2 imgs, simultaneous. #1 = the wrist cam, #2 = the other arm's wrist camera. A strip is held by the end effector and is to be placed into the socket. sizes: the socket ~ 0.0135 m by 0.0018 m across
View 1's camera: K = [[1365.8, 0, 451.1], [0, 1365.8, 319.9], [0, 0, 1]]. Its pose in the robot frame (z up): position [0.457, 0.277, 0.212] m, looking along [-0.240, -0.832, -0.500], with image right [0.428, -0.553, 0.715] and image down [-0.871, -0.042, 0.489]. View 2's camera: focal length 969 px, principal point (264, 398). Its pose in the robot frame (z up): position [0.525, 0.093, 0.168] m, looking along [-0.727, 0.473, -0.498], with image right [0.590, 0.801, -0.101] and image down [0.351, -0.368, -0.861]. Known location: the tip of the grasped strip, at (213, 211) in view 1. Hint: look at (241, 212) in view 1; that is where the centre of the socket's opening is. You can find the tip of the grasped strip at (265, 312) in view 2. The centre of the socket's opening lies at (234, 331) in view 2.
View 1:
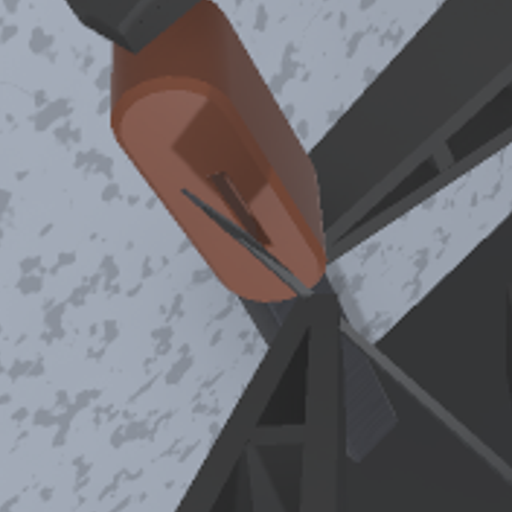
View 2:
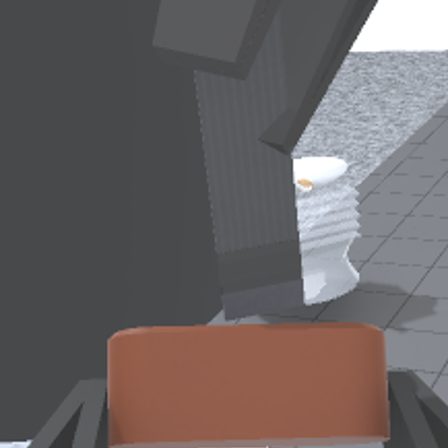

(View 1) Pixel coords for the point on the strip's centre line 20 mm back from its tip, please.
(319, 305)
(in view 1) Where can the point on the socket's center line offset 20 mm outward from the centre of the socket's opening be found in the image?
(251, 346)
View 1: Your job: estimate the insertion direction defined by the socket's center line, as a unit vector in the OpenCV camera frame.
[-0.15, -0.77, 0.62]
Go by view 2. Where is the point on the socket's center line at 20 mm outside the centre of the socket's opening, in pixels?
(229, 196)
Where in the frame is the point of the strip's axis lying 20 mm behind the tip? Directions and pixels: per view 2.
(251, 174)
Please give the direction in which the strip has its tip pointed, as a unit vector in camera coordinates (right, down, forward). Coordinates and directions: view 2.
[0.10, 0.90, 0.42]
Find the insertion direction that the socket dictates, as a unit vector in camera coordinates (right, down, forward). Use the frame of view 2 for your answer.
[0.03, 0.99, -0.13]
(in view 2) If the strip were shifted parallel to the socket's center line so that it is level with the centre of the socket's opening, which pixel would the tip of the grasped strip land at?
(265, 333)
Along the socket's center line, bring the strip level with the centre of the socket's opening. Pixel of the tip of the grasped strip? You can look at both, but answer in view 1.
(212, 191)
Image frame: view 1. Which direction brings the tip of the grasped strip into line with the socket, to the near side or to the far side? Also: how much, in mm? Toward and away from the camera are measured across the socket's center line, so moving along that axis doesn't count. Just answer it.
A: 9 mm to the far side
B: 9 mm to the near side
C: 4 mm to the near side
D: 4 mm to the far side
D
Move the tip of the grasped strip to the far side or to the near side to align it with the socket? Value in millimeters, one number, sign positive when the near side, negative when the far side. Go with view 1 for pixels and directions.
-4
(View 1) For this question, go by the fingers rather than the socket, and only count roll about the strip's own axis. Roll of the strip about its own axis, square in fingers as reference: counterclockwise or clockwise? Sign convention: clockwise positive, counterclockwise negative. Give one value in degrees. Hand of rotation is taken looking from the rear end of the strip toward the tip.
-33
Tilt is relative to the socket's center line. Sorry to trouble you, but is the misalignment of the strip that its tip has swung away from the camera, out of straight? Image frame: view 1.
Yes
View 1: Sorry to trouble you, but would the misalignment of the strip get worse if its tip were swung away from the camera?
Yes
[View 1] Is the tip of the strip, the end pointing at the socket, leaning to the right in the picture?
No
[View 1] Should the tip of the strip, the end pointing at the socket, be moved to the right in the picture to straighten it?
Yes
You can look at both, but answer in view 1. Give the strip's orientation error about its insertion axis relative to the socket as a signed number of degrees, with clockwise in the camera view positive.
-13°
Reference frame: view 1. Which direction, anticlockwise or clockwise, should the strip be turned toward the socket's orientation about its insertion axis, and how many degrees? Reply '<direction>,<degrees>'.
clockwise,13
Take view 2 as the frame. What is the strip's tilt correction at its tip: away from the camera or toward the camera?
The tip needs 33° toward the camera.
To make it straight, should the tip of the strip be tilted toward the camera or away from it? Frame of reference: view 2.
The tip should be tilted 33° toward the camera.
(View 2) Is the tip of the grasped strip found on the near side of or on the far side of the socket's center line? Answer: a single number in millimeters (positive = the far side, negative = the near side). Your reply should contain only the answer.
2
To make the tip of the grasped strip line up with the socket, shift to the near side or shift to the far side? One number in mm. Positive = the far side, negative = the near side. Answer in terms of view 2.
-2
